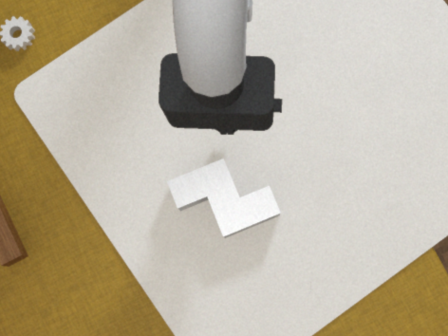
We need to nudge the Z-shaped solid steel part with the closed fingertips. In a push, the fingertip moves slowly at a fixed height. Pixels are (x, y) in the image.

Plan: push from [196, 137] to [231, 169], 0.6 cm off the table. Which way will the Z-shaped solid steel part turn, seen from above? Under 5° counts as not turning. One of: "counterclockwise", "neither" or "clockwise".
clockwise
